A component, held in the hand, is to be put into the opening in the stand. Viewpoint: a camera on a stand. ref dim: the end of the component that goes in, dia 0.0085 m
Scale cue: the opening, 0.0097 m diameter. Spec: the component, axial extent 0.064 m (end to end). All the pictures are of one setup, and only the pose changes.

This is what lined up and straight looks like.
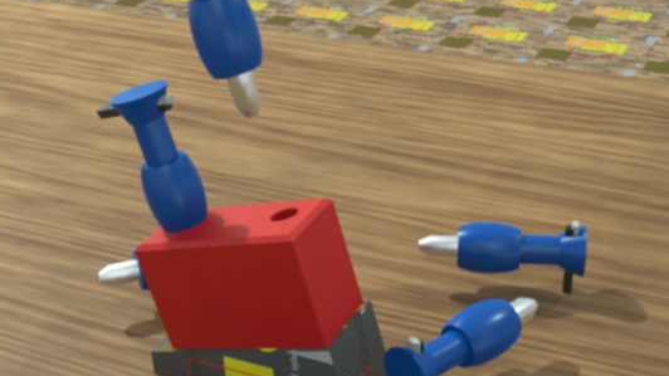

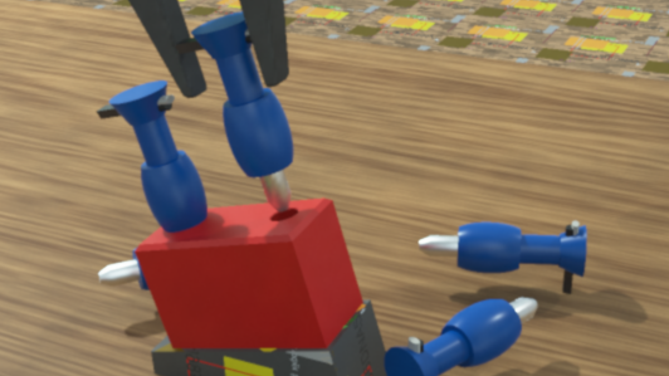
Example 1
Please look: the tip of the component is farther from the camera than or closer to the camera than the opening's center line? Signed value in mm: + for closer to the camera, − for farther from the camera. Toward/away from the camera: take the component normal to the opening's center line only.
0

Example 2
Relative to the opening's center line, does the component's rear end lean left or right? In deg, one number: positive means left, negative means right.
0
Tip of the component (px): (283, 209)

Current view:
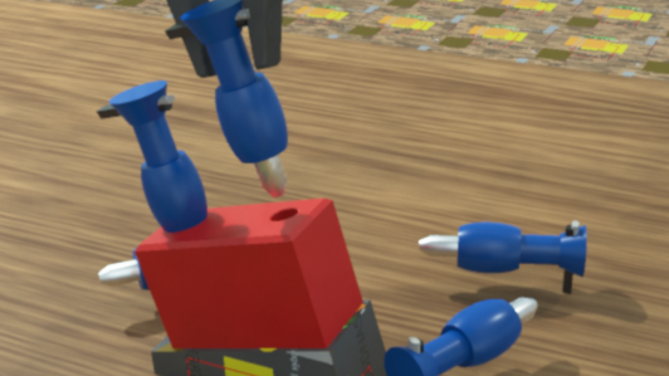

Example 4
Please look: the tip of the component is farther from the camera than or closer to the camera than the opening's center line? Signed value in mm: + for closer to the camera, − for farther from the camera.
+1

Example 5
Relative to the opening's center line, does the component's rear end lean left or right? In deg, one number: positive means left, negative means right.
+2
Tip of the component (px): (278, 194)

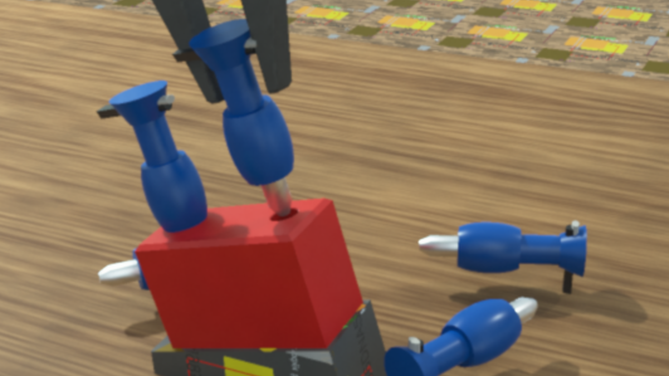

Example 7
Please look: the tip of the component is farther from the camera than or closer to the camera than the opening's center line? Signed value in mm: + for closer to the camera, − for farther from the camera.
0

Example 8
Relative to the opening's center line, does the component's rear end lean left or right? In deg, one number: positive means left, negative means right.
+1
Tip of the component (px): (284, 213)

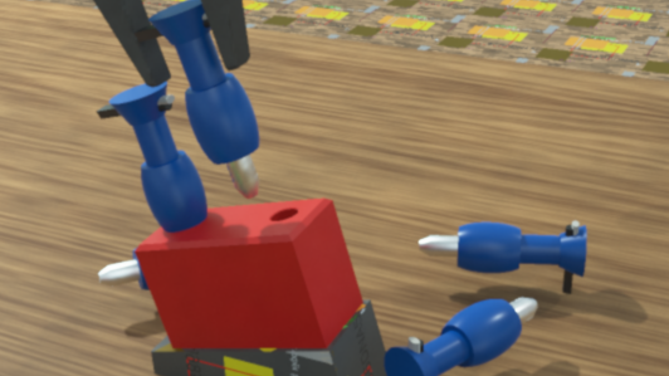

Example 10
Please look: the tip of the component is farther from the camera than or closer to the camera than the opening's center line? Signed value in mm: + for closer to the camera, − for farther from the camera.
+2

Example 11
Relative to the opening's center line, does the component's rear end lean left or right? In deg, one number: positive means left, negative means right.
+2
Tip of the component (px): (251, 195)

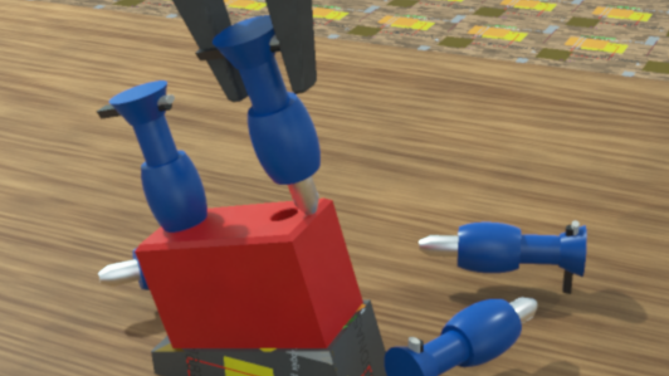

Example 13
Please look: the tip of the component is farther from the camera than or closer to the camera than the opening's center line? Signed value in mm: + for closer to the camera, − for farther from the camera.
+6

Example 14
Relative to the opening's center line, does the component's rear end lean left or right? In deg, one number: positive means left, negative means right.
+3
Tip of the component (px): (310, 211)

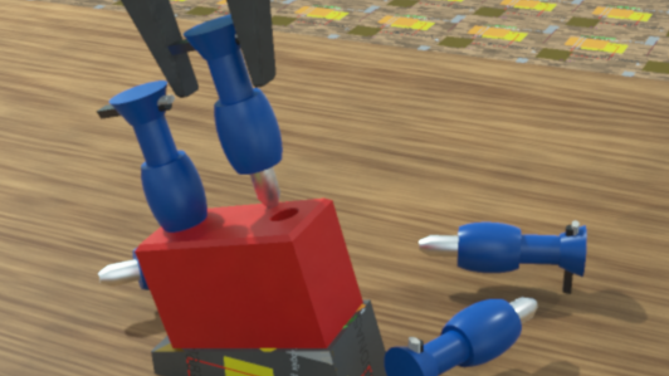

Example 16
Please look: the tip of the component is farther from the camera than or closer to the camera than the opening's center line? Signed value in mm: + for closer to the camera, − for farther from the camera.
-11

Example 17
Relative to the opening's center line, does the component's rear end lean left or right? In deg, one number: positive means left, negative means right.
0
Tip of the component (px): (272, 205)
